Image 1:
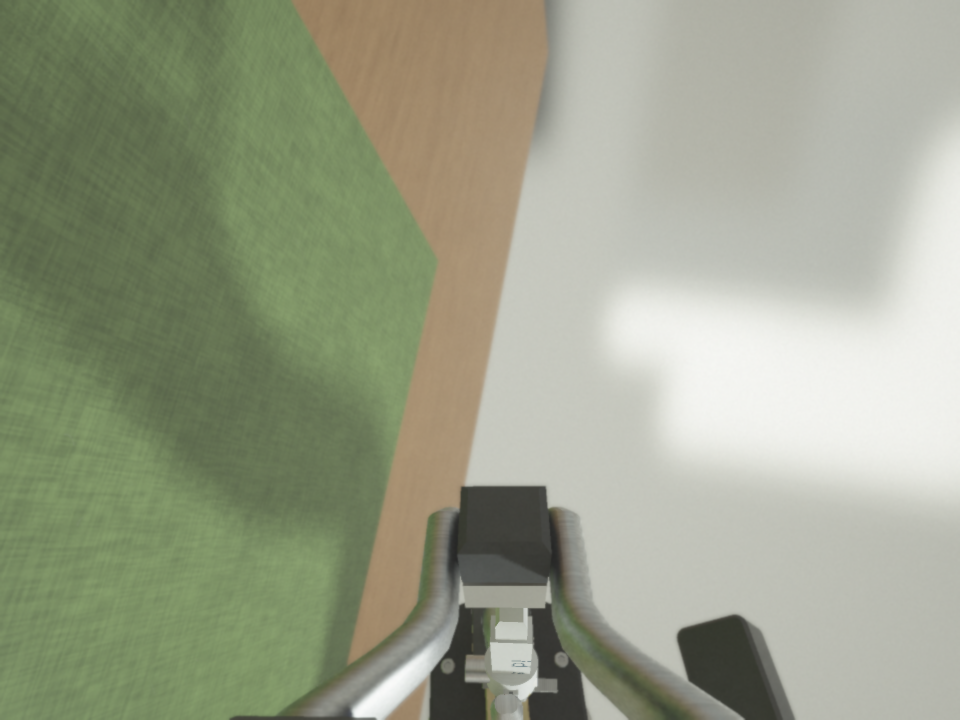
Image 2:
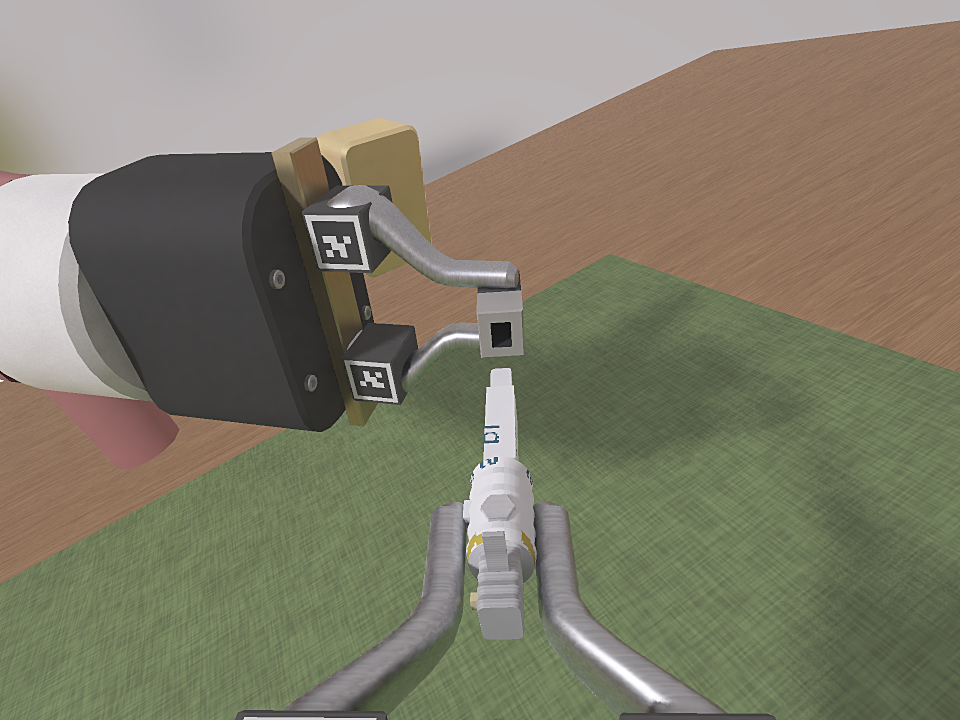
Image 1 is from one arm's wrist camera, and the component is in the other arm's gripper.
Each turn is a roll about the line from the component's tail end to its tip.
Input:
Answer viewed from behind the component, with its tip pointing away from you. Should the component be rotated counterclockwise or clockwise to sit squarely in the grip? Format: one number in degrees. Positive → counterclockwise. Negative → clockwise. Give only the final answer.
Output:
-5
